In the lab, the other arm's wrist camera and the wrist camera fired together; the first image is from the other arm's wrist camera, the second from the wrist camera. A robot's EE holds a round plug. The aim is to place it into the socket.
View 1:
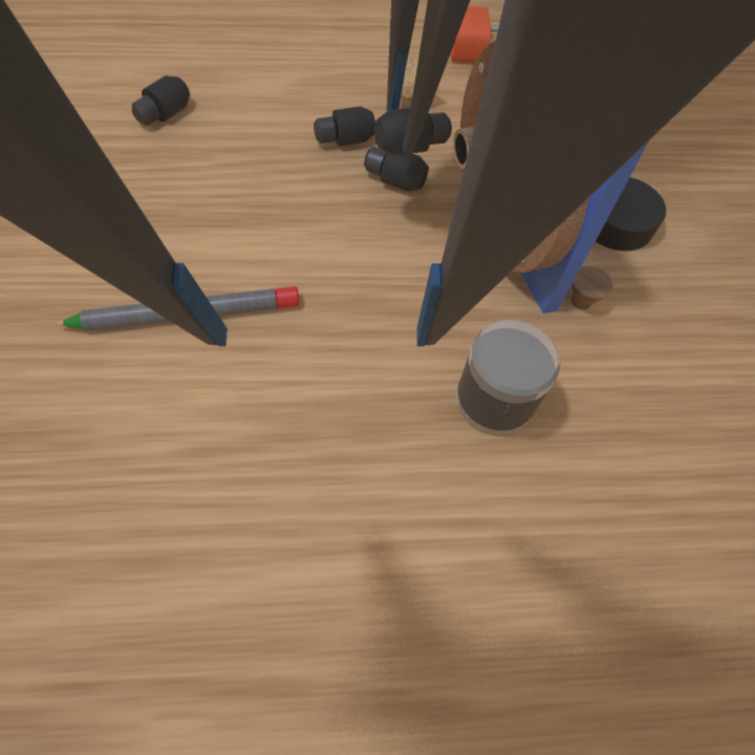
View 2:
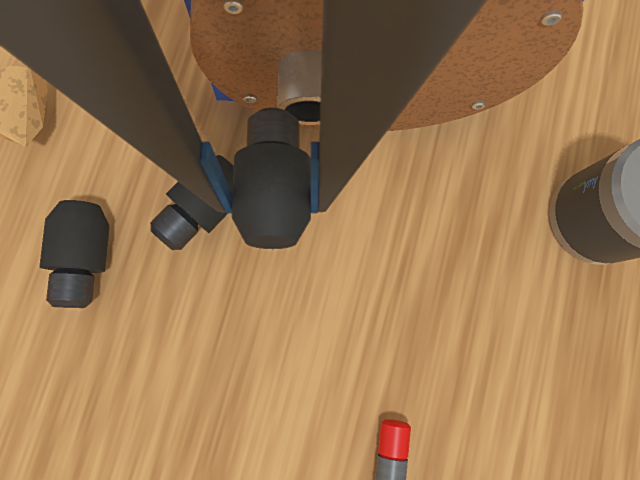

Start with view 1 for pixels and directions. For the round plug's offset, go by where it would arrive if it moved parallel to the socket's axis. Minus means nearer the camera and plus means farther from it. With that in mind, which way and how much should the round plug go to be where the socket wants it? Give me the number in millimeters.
-4.2 mm
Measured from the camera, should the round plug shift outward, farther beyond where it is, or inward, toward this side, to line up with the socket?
Inward
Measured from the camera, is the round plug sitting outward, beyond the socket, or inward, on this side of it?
Outward
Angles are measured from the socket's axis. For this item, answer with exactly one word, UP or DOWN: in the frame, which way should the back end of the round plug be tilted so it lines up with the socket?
DOWN
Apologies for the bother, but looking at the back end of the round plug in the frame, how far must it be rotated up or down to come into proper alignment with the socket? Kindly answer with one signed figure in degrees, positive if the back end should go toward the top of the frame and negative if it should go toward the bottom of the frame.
-4°
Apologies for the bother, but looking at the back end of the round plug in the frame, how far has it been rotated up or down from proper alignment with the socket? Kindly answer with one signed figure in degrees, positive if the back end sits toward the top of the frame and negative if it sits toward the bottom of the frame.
+4°
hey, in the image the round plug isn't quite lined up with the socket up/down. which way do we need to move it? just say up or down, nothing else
down
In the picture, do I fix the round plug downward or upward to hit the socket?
Fix it downward in the picture.
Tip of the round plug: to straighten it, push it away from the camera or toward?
Toward
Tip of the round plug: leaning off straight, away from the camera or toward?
Away
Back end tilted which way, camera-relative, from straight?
Toward the camera.
